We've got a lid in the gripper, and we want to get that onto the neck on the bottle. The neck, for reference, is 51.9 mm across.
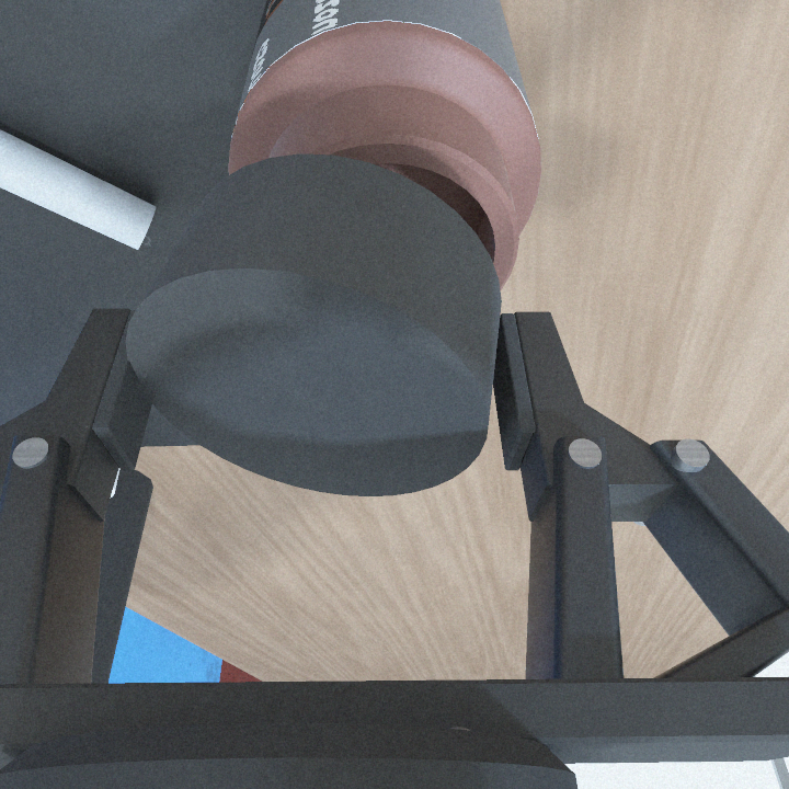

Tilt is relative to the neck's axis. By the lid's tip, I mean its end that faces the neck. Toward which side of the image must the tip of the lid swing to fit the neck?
Left

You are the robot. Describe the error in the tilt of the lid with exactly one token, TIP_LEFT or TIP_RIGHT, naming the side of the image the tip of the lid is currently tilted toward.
TIP_RIGHT

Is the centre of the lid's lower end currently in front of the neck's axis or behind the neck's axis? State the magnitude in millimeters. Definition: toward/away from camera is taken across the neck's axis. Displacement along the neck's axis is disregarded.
In front, 0.6 mm

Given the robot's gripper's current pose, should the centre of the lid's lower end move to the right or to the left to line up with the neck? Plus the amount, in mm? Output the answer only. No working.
Right, 8.2 mm

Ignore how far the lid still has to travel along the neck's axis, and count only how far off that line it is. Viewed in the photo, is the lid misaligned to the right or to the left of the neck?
Left
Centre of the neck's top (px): (386, 260)
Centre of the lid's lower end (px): (342, 297)
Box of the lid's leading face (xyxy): [189, 153, 501, 393]
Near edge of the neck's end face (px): (392, 143)
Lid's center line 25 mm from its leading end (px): (307, 405)
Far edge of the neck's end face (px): (382, 343)
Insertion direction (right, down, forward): [-0.01, -0.81, 0.59]
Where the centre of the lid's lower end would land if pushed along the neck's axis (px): (344, 257)
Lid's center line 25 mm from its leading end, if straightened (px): (337, 408)
